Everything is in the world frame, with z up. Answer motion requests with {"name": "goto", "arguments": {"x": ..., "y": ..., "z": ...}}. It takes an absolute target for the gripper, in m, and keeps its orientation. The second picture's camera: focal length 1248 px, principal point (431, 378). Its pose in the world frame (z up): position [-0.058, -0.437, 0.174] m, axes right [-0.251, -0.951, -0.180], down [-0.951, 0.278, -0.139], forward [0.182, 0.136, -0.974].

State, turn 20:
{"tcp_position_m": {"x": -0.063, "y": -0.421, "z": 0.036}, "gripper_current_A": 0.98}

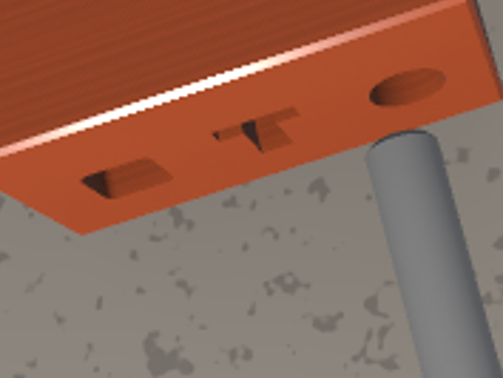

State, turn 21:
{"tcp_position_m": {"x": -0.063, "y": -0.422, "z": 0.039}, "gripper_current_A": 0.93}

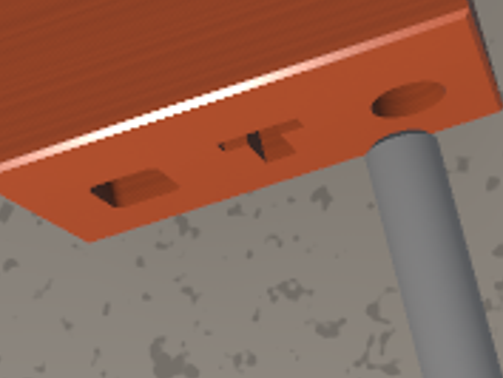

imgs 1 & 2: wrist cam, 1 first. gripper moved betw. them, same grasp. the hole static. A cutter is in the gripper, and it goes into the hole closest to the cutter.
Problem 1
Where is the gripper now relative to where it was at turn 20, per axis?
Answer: {"x": 0.000, "y": -0.001, "z": 0.003}
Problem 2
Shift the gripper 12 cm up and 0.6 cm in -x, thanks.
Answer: {"name": "goto", "arguments": {"x": -0.069, "y": -0.422, "z": 0.159}}
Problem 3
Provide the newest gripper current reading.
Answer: 0.93 A
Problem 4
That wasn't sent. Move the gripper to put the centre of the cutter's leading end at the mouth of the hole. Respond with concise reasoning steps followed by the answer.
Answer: Now at {"x": -0.063, "y": -0.422, "z": 0.039}
Move by {"x": 0.005, "y": -0.002, "z": 0.000}
x: -0.063 + 0.005 = -0.058
y: -0.422 - 0.002 = -0.424
z: 0.039 + 0.000 = 0.039
Answer: {"name": "goto", "arguments": {"x": -0.058, "y": -0.424, "z": 0.039}}
